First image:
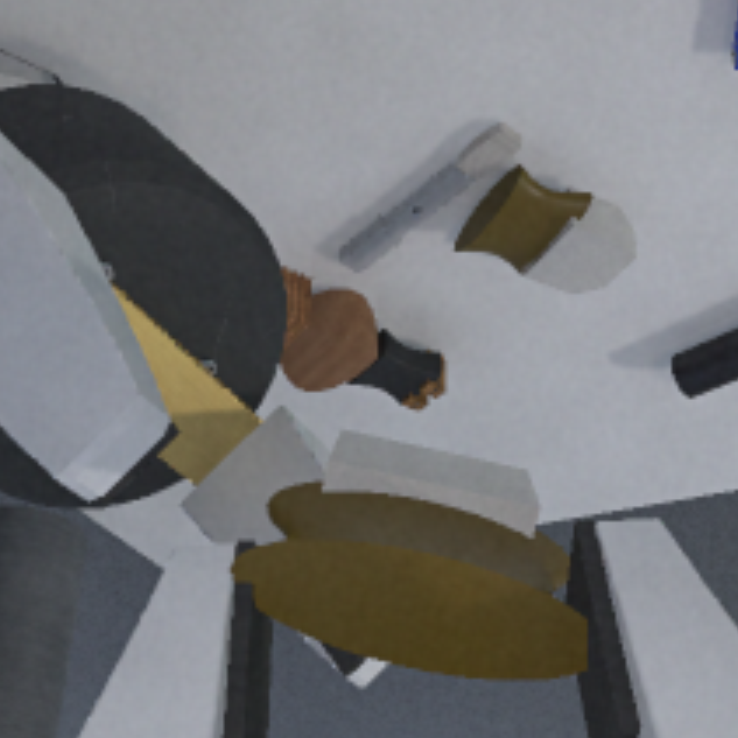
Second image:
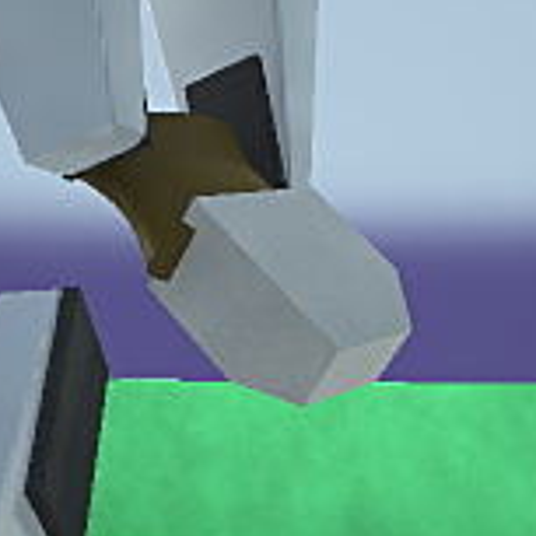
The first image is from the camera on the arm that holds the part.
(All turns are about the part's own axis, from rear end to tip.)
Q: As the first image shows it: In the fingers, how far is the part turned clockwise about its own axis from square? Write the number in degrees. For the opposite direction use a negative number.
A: +16
